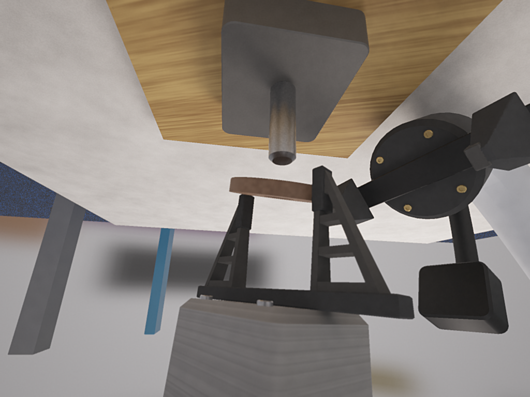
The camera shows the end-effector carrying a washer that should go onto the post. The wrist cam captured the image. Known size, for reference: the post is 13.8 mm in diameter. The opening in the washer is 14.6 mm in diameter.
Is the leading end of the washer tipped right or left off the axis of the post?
Right

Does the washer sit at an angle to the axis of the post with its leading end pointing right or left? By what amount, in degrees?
6 degrees right
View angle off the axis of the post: 63 degrees

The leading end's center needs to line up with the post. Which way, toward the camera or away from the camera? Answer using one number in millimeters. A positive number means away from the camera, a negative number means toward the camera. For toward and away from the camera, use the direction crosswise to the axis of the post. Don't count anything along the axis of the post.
0.7

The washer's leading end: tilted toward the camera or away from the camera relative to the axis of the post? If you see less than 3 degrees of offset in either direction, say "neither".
Toward
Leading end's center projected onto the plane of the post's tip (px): (280,160)
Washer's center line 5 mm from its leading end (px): (279,195)
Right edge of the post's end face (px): (292,161)
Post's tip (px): (282,161)
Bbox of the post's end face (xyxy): [272, 156, 292, 165]

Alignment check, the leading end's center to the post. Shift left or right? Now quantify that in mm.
0.6 mm right
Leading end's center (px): (280,184)
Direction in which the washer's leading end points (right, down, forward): [0.13, -0.99, 0.02]
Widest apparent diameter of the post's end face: 20 px
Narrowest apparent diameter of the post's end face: 9 px
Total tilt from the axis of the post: 18 degrees
